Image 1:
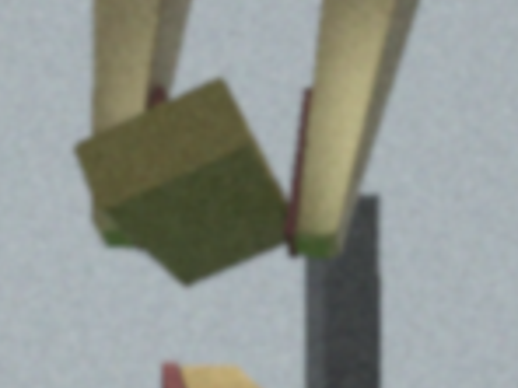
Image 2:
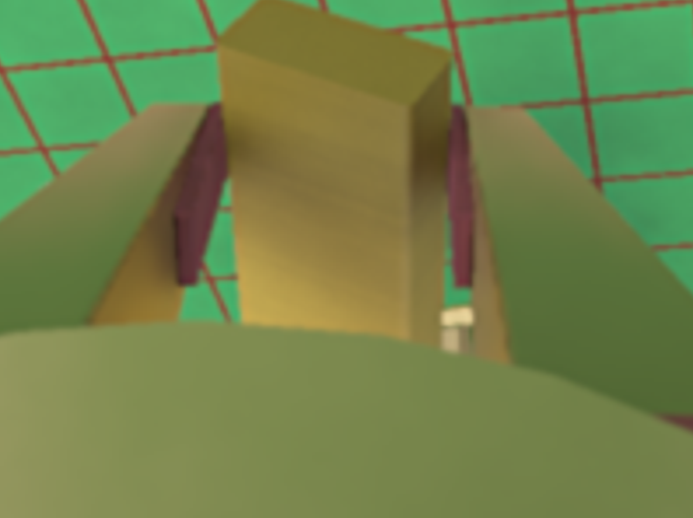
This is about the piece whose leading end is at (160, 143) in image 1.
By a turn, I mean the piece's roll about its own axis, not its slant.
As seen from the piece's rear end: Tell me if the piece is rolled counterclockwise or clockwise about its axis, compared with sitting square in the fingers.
clockwise

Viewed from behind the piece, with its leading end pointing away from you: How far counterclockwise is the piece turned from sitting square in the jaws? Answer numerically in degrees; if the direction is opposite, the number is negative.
-27

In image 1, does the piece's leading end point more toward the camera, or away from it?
toward

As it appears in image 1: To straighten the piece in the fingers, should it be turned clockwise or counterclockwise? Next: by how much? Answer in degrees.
clockwise, 27 deg
